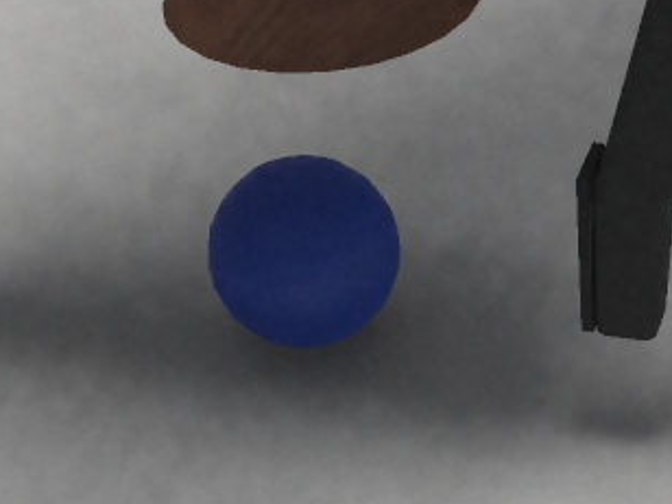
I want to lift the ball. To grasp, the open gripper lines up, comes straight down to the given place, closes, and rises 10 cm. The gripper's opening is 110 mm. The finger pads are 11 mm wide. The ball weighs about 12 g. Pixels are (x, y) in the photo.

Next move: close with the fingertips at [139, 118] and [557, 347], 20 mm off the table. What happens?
It's held firmly, and lifts cleanly.
